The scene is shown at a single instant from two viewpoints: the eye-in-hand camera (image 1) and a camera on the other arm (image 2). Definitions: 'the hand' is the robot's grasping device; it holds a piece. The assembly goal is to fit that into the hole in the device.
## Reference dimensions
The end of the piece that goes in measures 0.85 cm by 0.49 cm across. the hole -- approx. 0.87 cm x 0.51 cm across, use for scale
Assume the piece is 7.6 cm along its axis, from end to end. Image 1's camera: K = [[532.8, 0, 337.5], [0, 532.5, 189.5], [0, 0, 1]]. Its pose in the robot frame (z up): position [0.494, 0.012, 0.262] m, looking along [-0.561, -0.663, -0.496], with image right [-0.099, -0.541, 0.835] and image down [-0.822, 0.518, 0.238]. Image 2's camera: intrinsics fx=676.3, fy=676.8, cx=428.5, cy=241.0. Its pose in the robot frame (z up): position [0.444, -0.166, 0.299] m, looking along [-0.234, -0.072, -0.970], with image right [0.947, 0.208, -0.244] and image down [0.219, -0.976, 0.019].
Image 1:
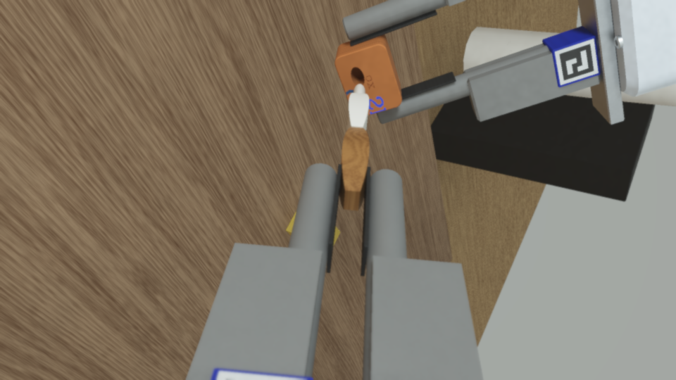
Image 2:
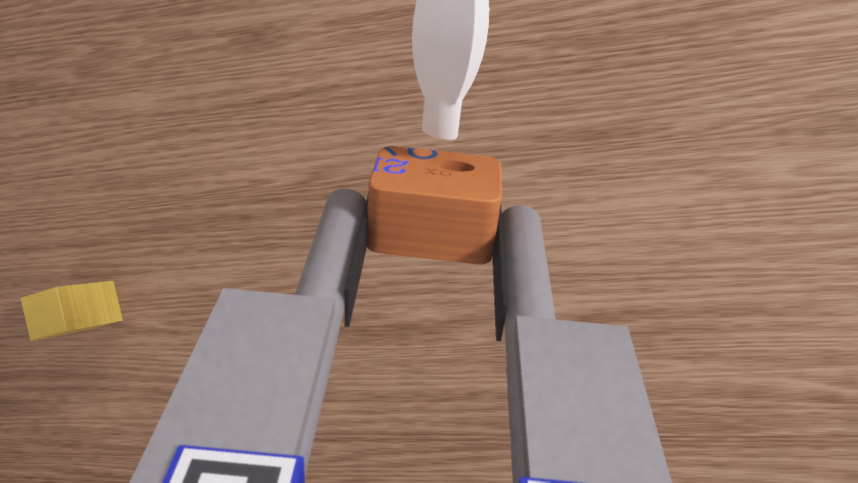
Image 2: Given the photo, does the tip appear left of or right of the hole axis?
left
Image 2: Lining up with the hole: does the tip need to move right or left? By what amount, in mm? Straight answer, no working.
right, 4.3 mm
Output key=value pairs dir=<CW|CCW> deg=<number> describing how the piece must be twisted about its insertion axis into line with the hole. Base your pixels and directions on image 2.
dir=CCW deg=23
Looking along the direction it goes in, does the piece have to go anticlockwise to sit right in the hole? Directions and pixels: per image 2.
Yes
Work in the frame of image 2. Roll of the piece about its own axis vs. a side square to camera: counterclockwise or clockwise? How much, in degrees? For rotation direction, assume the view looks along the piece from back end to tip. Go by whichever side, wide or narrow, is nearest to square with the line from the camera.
clockwise, 24 deg
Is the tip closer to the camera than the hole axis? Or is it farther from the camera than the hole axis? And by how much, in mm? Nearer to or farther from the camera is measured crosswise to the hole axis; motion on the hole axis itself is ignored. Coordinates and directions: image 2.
farther, 0.6 mm
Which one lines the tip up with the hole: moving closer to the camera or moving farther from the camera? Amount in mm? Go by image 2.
closer, 0.6 mm
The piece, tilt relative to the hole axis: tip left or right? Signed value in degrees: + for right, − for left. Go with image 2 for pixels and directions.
0
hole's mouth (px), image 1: (357, 77)
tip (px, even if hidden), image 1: (359, 93)
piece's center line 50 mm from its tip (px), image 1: (354, 154)
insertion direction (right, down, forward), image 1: [0.07, -0.55, 0.83]
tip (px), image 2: (439, 133)
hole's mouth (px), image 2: (455, 165)
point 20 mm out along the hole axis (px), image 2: (465, 79)
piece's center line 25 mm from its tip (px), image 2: (451, 17)
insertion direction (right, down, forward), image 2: [-0.08, 0.84, 0.54]
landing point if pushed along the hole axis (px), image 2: (436, 162)
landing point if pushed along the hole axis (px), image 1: (359, 86)
